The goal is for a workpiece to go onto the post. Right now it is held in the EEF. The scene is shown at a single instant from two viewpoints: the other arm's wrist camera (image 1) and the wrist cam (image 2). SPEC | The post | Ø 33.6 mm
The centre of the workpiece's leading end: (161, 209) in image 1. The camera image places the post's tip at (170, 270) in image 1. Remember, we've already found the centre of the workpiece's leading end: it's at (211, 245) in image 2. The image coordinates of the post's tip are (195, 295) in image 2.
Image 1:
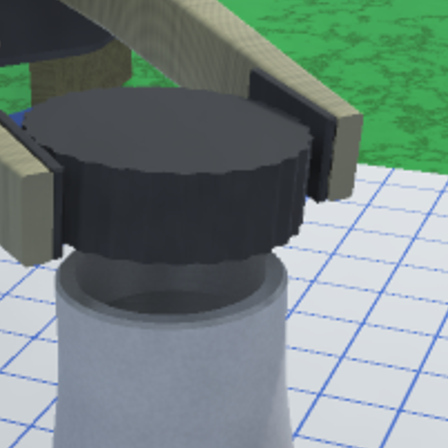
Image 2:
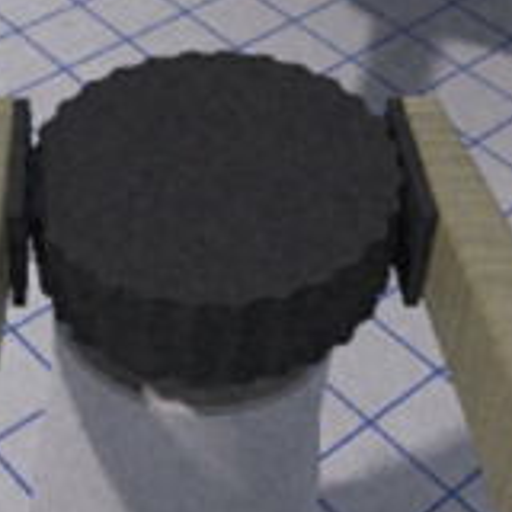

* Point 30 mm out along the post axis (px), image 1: (168, 65)
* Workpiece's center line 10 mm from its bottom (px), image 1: (165, 140)
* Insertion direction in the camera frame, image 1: [0.04, 0.88, 0.48]
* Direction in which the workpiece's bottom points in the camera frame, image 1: [-0.04, 0.89, 0.45]
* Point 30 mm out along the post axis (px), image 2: (218, 96)
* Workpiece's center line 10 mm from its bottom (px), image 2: (211, 179)
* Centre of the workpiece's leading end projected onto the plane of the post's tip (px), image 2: (204, 300)
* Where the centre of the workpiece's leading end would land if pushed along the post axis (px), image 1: (161, 269)
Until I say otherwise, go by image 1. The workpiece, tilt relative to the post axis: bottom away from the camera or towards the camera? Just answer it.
Towards
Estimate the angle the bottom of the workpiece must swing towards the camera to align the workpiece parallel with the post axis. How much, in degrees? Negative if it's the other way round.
-2
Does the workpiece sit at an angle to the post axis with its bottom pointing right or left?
Left
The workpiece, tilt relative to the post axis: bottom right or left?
Left
